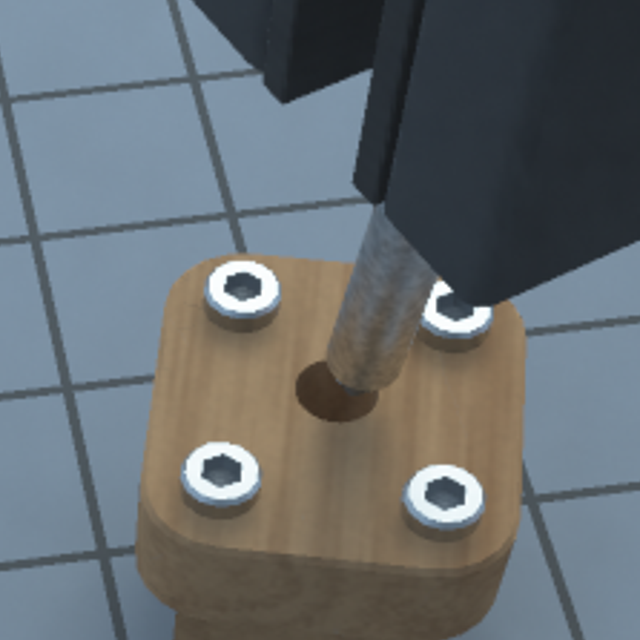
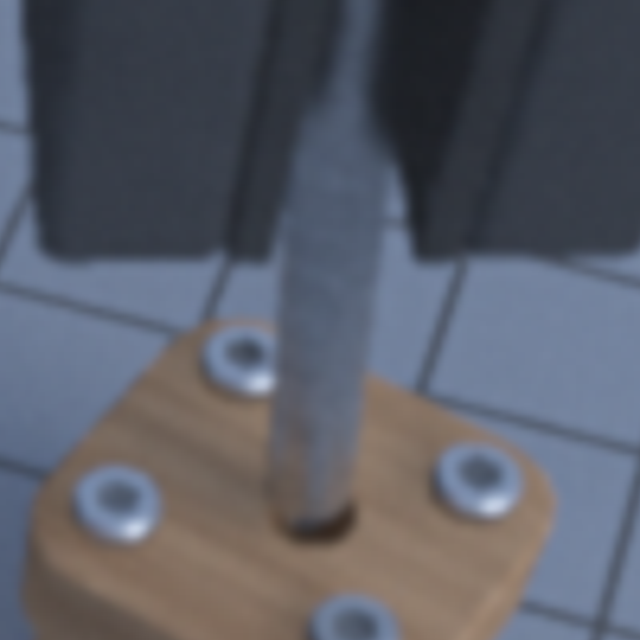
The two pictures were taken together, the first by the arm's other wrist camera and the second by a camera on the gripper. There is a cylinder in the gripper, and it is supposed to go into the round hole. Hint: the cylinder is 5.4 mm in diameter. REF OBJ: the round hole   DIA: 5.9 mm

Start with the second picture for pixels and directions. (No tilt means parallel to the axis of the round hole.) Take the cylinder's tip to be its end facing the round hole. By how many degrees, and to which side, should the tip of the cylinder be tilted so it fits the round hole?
7° to the left

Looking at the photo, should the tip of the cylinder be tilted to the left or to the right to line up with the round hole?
To the left.

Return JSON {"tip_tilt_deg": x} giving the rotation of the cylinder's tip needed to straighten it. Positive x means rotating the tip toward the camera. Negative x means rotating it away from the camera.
{"tip_tilt_deg": 3}

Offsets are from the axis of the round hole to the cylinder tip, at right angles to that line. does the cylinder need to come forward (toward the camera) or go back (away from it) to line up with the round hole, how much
back, 1.1 mm

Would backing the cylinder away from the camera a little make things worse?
No
